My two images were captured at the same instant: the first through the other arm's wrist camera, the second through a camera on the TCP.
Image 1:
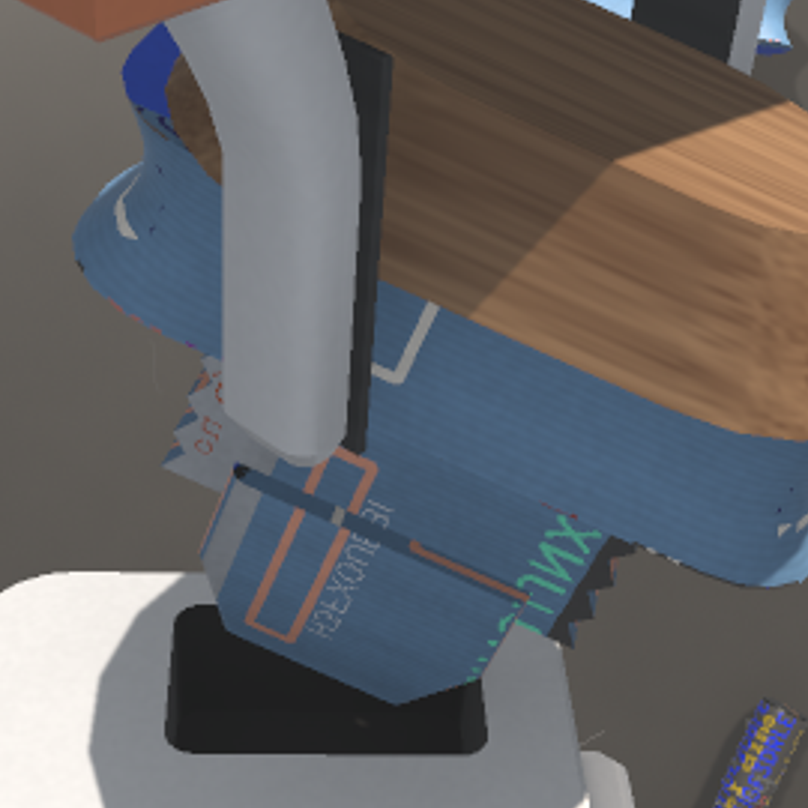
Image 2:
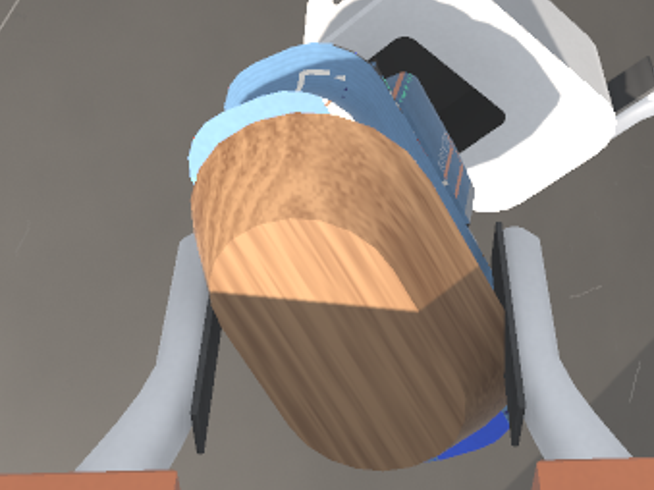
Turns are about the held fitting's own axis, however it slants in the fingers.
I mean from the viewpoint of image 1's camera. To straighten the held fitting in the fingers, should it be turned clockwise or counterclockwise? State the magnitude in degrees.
Clockwise, 29°
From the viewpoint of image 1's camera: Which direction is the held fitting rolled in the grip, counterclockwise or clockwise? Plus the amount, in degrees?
Counterclockwise, 29°
